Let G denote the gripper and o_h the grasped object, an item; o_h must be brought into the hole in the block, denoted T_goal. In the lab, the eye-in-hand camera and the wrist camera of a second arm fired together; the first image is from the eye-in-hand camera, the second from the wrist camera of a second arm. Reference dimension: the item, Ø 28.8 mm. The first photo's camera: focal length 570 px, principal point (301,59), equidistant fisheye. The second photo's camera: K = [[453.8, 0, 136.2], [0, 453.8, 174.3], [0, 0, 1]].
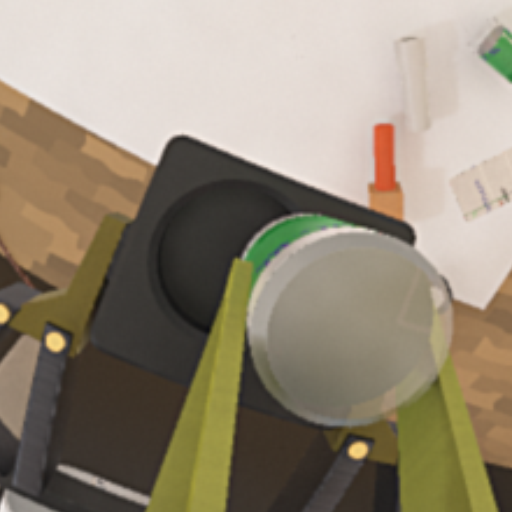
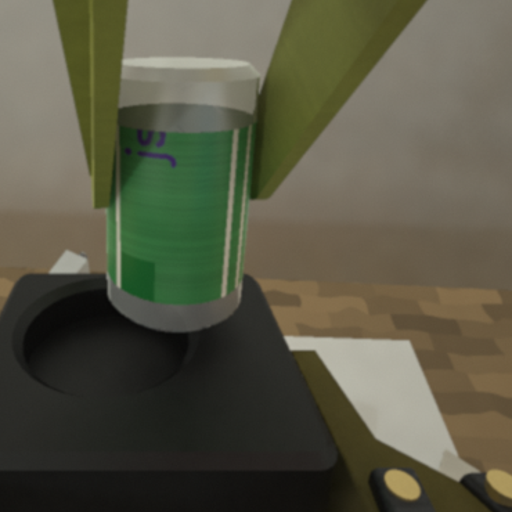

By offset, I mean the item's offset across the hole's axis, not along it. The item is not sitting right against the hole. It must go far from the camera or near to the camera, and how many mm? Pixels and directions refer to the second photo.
Near to the camera, by 3.7 mm.
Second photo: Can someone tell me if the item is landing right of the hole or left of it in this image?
It's landing right of it.
